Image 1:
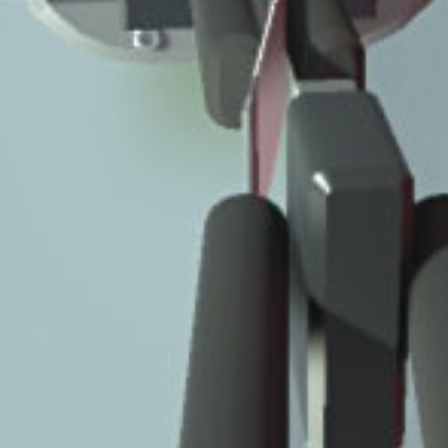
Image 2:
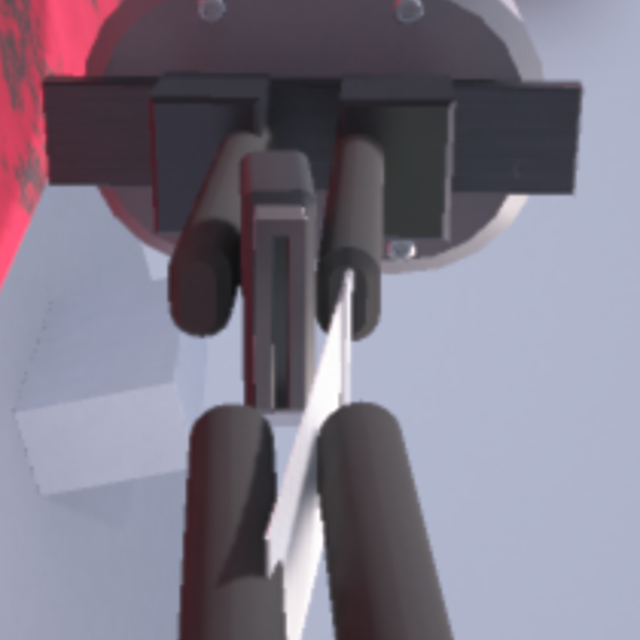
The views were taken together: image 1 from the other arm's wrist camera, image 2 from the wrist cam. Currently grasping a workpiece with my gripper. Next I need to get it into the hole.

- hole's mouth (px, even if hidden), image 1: (323, 201)
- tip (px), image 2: (347, 355)
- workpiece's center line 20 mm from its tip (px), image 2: (326, 436)
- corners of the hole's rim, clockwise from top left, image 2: (272, 237), (287, 236), (287, 410), (273, 410)

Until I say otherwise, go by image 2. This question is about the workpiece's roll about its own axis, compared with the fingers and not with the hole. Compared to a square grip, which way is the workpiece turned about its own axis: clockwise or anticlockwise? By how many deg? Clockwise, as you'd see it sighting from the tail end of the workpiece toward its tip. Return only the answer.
0.0°
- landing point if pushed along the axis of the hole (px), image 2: (344, 341)
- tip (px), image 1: (246, 204)

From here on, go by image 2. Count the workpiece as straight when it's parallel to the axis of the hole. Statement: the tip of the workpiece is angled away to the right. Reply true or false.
true

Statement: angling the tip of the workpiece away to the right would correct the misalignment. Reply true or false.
false
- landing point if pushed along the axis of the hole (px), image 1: (250, 223)
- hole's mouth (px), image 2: (280, 326)

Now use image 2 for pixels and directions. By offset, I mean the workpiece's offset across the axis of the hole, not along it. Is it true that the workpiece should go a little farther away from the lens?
No

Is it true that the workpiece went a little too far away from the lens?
Yes
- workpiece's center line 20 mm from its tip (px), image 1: (264, 126)
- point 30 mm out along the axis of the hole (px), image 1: (290, 89)

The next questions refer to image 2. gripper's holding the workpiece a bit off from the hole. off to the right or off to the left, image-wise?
to the right
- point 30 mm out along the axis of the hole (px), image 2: (291, 449)

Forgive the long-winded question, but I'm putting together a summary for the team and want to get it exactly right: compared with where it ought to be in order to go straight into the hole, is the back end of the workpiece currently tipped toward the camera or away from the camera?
Toward

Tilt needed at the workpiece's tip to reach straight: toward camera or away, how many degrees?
Toward, 1.7°
